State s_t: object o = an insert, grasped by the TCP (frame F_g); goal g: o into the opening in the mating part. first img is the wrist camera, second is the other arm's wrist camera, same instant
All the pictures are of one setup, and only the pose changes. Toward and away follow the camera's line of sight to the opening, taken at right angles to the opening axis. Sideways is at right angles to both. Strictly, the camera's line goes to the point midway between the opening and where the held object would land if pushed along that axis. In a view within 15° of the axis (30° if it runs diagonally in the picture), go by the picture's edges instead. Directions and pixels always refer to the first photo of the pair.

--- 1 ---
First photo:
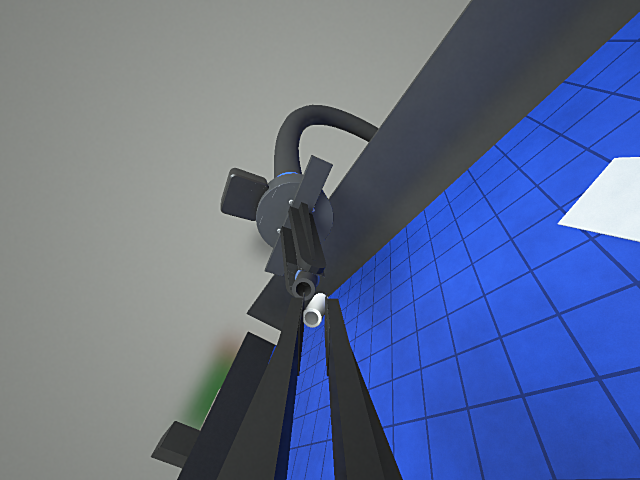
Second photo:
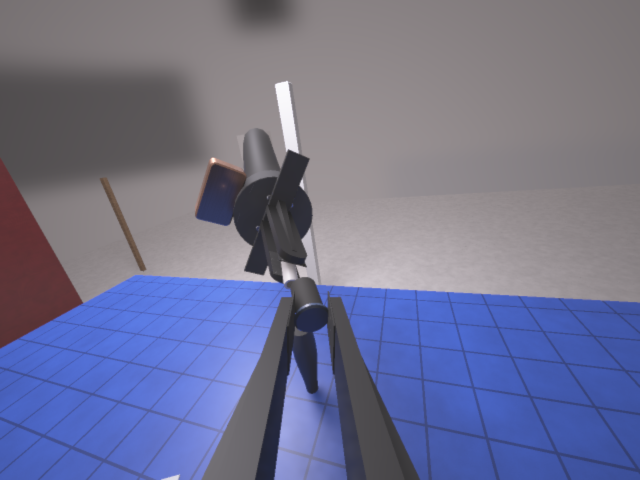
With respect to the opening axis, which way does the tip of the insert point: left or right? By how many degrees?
9° right
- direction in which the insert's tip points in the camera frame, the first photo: [0.20, -0.11, 0.97]

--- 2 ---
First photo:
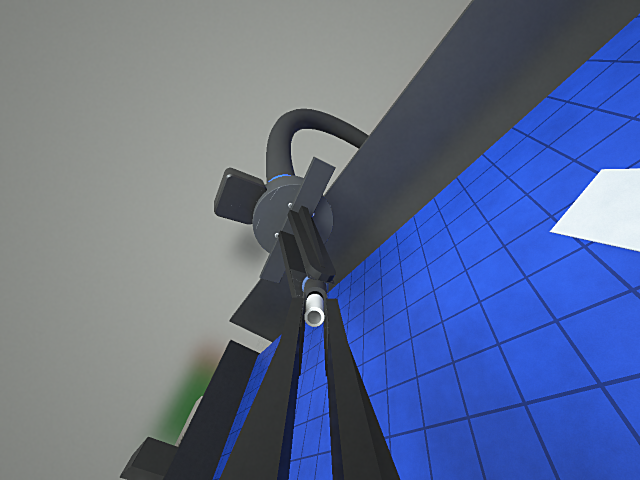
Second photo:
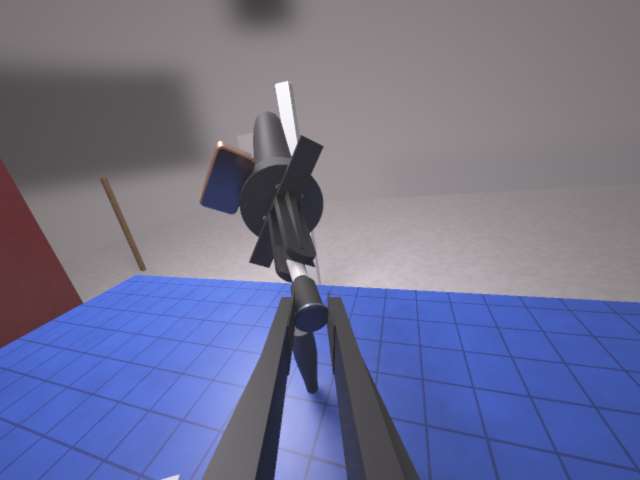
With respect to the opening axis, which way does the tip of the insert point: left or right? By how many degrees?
0°
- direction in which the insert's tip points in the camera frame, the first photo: [-0.01, -0.07, 1.00]

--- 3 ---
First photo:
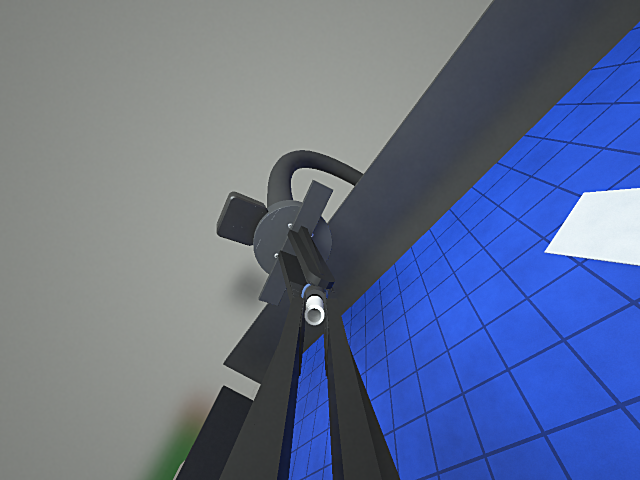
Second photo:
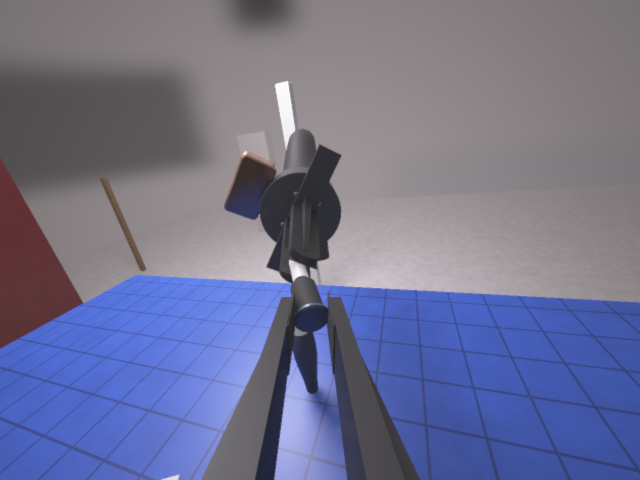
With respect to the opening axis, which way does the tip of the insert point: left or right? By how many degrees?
0°
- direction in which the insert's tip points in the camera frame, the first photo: [-0.01, 0.03, 1.00]

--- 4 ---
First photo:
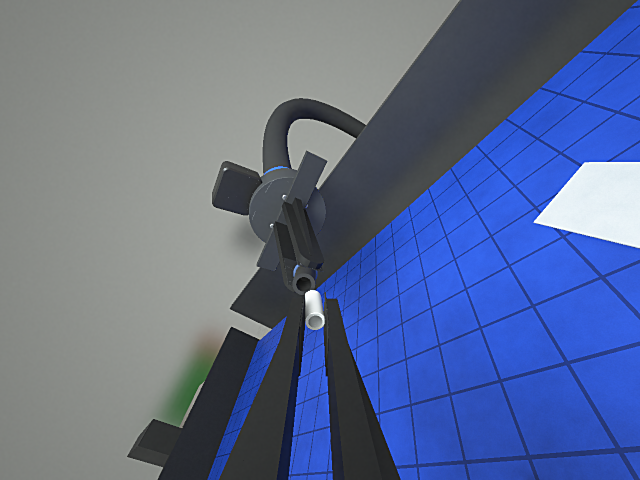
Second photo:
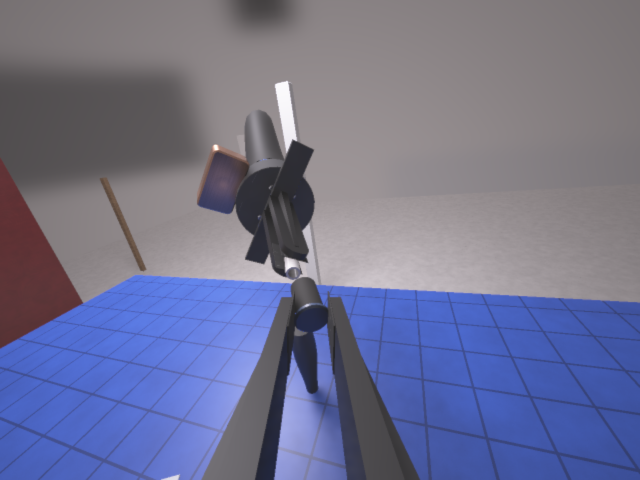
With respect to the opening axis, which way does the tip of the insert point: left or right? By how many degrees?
5° left
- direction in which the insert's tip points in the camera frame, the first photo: [-0.09, -0.28, 0.96]

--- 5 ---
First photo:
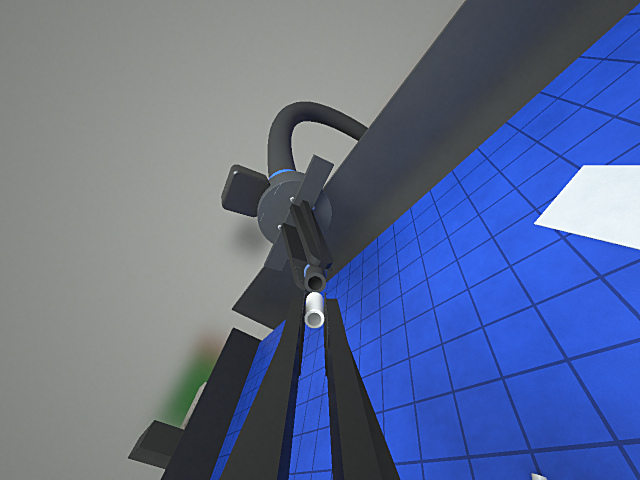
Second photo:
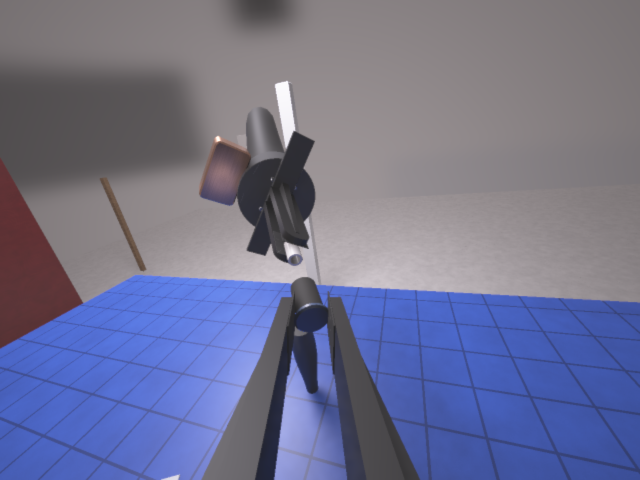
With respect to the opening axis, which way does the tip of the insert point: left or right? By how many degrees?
0°
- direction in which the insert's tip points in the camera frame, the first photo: [-0.01, -0.16, 0.99]

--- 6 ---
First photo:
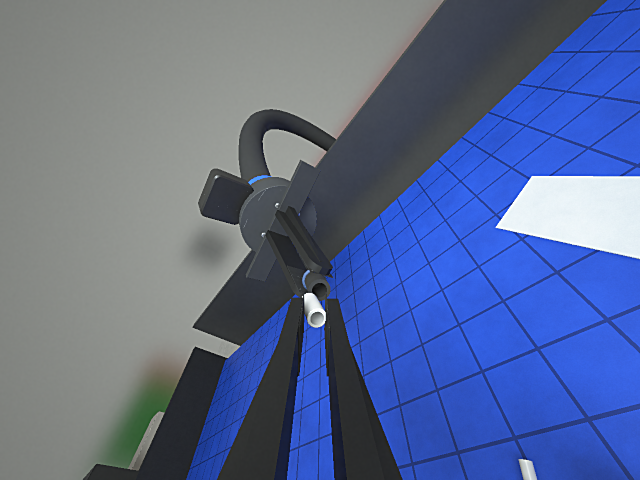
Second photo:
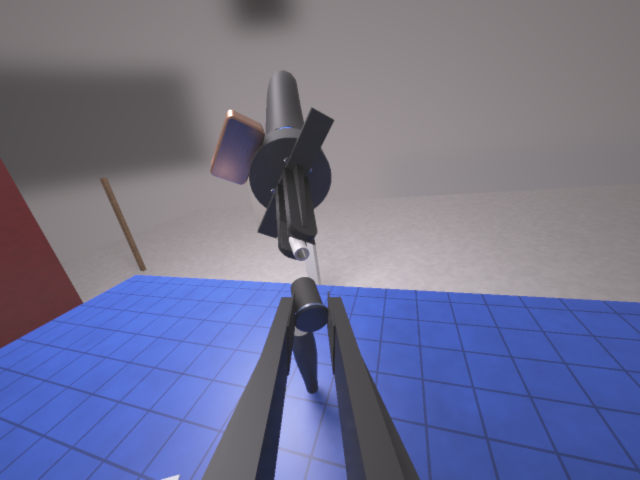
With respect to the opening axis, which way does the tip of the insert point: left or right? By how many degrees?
3° left
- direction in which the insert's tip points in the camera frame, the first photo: [-0.22, -0.12, 0.97]
